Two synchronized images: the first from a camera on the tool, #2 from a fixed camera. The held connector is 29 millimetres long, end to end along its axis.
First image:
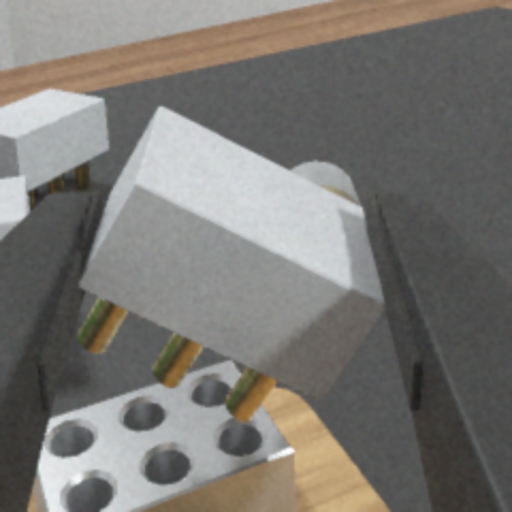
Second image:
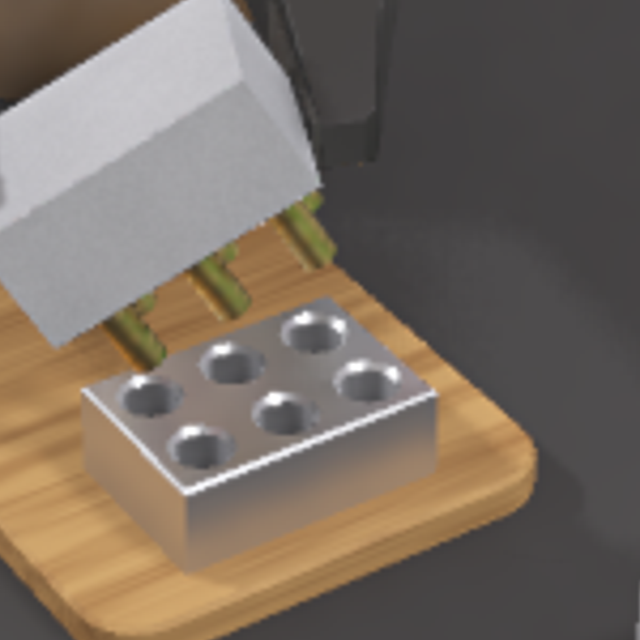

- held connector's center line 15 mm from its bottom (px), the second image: (161, 195)
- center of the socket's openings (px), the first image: (155, 436)
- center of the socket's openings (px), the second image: (259, 388)
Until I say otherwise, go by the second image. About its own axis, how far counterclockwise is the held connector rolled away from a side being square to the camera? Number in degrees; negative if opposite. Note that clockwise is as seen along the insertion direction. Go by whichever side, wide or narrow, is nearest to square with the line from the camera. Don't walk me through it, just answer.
-13
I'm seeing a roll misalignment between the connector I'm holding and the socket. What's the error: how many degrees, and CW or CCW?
24° CW
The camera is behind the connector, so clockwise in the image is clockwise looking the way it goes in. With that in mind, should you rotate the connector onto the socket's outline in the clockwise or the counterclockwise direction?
Rotate it in the counterclockwise direction.
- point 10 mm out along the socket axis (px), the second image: (259, 322)
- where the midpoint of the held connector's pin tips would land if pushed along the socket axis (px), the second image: (229, 389)
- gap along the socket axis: 16.1 mm
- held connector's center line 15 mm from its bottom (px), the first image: (217, 272)
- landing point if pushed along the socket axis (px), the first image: (178, 437)
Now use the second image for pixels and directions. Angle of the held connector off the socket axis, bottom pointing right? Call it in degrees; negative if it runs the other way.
32
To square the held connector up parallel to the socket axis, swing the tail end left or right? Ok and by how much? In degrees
32 degrees right
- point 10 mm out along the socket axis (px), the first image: (150, 381)
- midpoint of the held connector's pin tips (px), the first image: (171, 346)
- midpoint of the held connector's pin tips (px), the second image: (228, 282)
